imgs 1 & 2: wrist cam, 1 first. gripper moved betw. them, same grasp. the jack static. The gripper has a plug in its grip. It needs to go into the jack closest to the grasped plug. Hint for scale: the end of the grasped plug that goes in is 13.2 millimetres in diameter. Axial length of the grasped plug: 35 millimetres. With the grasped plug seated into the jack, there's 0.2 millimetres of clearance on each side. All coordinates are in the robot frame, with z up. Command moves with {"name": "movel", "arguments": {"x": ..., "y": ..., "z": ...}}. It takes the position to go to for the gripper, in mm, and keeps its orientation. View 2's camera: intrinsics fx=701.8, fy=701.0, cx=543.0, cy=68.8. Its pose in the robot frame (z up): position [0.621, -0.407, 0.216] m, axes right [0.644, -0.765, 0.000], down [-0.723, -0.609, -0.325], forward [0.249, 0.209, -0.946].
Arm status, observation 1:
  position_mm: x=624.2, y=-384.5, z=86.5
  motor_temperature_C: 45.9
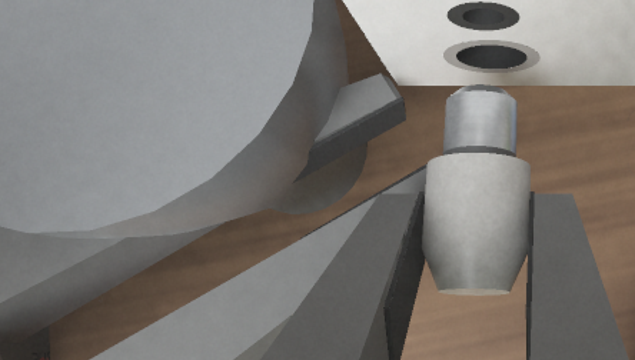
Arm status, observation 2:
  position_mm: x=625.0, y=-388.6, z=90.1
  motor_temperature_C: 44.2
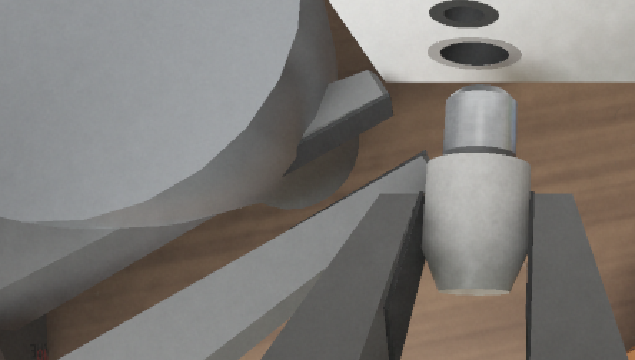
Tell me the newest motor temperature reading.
44.2 C
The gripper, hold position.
{"name": "movel", "arguments": {"x": 625.0, "y": -388.6, "z": 90.1}}
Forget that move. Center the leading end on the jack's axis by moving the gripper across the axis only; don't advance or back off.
{"name": "movel", "arguments": {"x": 623.6, "y": -387.0, "z": 85.5}}
